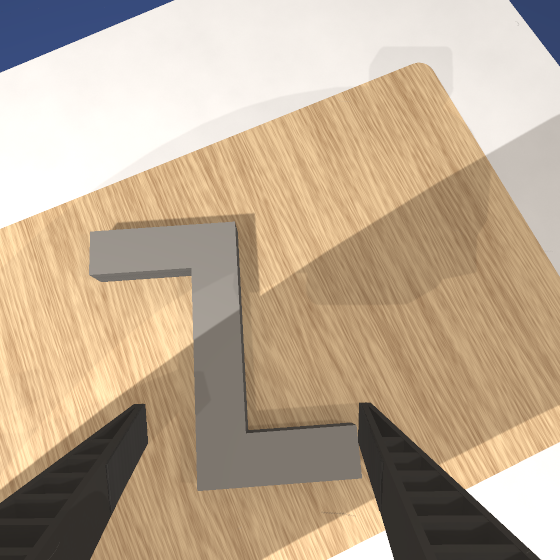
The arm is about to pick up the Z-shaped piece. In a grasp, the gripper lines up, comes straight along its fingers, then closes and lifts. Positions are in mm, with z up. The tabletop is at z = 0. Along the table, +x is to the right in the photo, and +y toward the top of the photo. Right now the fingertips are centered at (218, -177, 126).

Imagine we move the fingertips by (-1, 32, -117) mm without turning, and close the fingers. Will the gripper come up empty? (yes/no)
yes

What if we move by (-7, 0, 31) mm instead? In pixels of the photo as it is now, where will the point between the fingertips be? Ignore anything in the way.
(220, 431)
